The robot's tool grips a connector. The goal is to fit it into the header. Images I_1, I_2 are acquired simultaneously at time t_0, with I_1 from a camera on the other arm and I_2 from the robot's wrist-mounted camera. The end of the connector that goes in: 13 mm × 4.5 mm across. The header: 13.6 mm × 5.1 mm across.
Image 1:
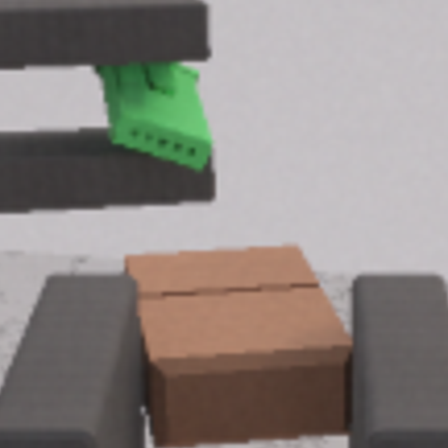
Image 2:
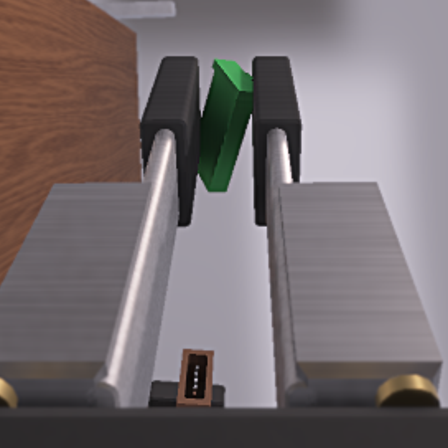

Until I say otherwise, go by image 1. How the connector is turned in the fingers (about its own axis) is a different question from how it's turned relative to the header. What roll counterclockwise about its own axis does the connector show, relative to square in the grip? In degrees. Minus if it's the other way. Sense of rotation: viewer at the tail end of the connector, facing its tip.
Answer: 23
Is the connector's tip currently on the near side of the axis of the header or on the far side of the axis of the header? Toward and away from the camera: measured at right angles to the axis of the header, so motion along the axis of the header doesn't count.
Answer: Far side
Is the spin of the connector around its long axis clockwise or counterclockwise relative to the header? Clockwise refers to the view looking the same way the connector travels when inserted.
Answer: Counterclockwise
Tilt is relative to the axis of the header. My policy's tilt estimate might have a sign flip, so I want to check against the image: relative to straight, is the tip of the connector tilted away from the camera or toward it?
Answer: The tip is tilted away from the camera.
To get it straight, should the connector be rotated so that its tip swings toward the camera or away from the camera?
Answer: Toward the camera
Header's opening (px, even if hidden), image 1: [213, 289]
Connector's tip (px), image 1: [163, 142]
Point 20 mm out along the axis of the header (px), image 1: [188, 225]
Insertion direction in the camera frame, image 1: [0.18, 0.39, -0.90]
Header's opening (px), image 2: [196, 375]
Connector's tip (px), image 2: [207, 175]
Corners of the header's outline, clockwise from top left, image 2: [188, 353], [207, 355], [204, 399], [183, 398]
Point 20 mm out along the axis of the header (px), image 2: [201, 314]
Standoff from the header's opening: 58.1 mm
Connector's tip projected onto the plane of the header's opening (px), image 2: [192, 371]
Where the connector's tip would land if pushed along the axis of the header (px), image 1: [224, 299]
